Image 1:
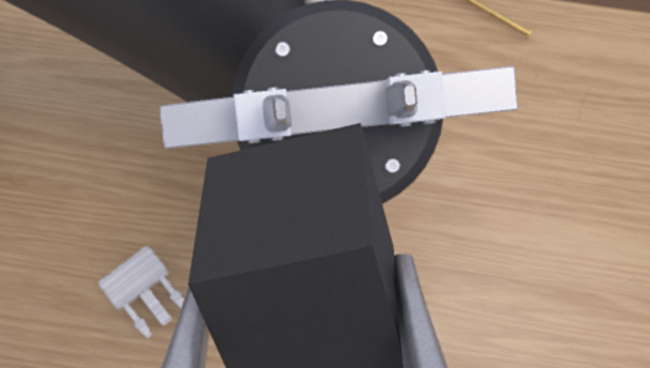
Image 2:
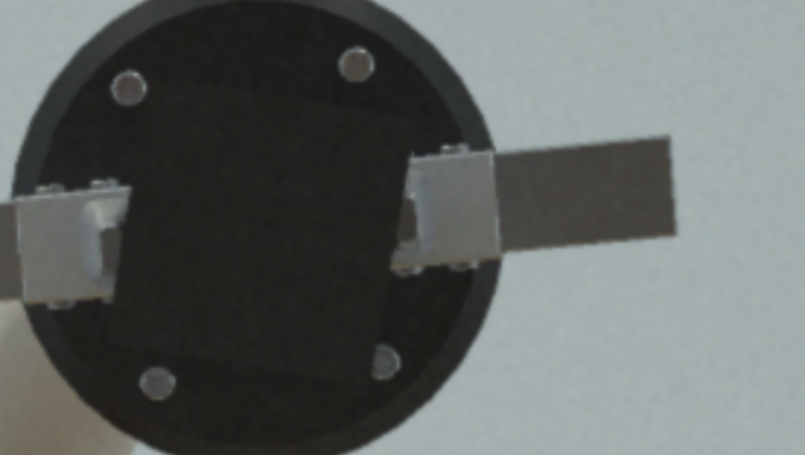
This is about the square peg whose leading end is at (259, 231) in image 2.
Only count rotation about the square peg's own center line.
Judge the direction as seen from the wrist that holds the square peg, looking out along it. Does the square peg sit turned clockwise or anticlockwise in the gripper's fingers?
anticlockwise
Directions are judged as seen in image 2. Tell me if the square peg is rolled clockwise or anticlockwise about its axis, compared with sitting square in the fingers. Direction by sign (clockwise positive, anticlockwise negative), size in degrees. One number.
15
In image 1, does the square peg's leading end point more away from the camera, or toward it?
away
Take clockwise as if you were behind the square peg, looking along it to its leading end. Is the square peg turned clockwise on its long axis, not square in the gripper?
no
